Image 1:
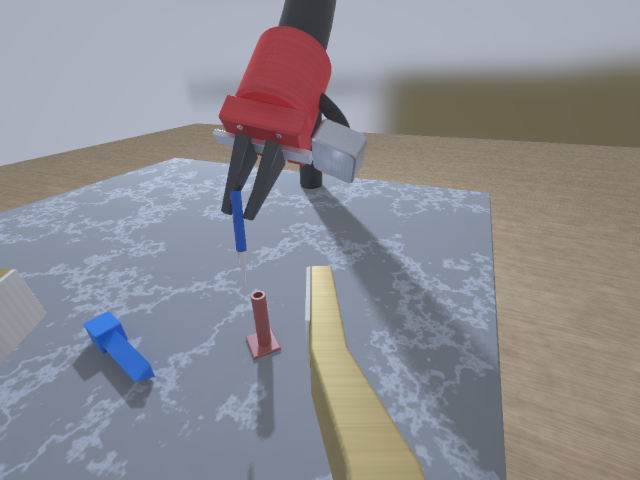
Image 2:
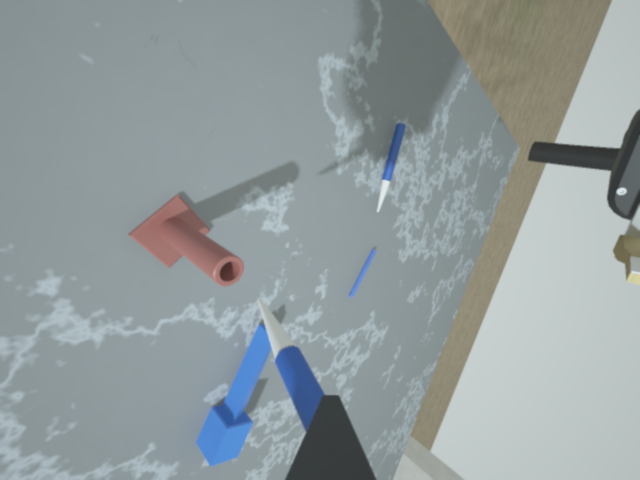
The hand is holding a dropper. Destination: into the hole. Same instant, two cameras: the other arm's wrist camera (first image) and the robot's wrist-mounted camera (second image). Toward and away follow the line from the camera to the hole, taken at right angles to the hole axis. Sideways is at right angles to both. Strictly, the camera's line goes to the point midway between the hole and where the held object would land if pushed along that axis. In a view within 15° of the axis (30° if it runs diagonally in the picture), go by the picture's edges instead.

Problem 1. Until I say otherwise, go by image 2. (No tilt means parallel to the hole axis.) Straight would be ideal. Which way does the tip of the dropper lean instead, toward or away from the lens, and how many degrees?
Away from the lens, 8°
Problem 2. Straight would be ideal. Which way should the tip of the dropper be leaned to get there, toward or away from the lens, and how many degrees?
Toward the lens, 8°
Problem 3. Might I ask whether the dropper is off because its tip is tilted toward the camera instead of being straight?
No
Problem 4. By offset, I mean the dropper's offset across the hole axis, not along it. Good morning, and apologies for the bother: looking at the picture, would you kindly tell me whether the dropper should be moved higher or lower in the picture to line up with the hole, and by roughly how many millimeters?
Higher, by 2.0 mm
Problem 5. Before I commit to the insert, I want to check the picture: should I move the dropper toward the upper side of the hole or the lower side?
Move it toward the upper side in the picture.
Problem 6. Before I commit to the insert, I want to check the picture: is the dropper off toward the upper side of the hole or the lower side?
It's off toward the lower side in the picture.
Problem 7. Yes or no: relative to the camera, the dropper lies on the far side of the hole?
Yes
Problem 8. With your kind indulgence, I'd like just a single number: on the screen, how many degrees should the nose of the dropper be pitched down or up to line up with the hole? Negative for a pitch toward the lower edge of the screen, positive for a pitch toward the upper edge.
-16°
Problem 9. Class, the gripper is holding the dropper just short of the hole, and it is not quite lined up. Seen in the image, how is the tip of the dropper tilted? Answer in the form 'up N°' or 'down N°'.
up 16°
